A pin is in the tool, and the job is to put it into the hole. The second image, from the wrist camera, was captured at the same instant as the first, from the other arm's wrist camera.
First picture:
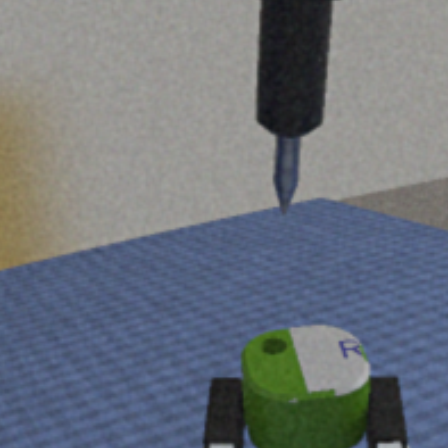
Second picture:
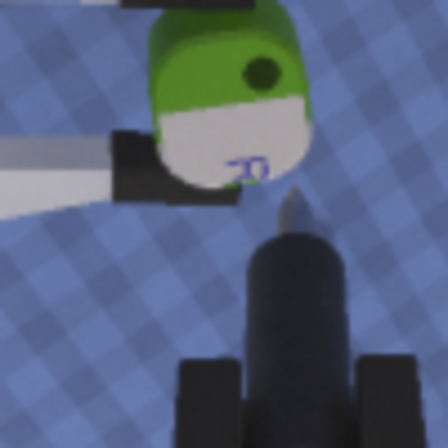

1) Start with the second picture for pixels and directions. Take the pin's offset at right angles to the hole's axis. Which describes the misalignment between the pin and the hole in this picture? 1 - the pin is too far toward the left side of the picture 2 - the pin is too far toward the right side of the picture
2
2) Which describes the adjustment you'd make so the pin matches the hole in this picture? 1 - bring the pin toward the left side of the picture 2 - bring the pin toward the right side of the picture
1
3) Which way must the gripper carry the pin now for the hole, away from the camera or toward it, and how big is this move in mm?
Toward the camera, 2.9 mm.
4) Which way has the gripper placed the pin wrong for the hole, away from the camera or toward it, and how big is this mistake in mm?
Away from the camera, 2.9 mm.
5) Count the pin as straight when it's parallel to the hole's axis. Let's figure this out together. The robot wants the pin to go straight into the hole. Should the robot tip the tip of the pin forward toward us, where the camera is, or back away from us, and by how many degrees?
Back away from us, 1.8 degrees.
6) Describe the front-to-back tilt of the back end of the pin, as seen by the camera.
Leaning away from the camera
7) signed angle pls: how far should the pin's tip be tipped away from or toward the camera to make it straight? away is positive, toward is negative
+1.8°
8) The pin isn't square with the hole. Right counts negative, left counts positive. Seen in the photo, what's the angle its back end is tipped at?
5.4°
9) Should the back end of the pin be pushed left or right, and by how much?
Right, 5.4°
